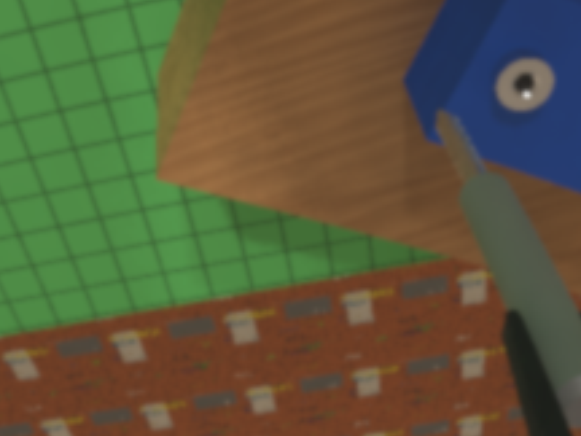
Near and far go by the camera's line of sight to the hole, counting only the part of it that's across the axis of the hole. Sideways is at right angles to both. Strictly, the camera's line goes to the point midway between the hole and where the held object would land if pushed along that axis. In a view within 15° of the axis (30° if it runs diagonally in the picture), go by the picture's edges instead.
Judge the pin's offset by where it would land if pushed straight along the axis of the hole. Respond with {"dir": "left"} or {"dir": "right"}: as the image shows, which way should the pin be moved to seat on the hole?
{"dir": "right"}
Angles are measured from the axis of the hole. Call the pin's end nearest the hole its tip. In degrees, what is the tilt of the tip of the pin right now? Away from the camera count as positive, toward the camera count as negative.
+8°
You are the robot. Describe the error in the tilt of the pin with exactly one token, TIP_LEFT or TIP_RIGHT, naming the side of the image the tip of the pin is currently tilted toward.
TIP_LEFT
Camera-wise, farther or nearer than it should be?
Nearer
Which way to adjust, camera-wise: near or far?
Far.
